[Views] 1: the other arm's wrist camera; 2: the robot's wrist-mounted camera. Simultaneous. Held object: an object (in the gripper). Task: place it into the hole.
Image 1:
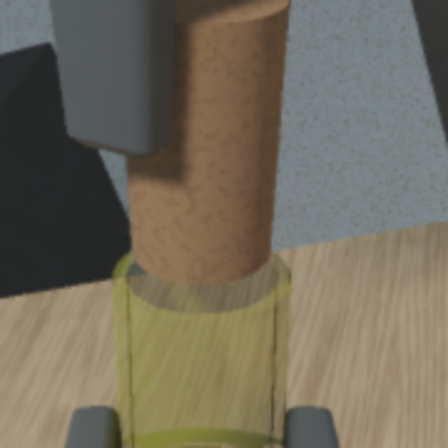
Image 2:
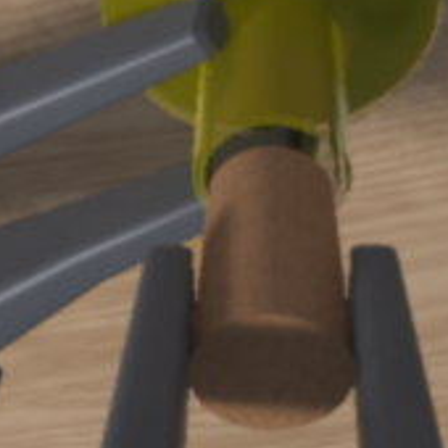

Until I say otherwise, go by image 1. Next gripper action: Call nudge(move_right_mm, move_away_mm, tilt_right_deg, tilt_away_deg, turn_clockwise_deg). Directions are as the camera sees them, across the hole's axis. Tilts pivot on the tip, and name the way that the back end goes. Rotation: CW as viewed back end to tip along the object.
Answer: nudge(0.1, 0.1, 0, 0, 0)
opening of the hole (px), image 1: (202,275)
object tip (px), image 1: (201,250)
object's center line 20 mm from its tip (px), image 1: (201,111)
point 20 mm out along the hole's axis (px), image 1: (202,139)
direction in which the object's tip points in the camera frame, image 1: [0.00, 0.89, 0.45]
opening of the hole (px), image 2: (272,178)
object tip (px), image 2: (271,195)
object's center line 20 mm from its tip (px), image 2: (271,291)
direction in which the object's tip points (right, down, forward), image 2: [-0.02, -0.55, 0.83]
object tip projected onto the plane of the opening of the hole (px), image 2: (271,178)
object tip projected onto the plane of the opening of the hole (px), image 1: (201,275)
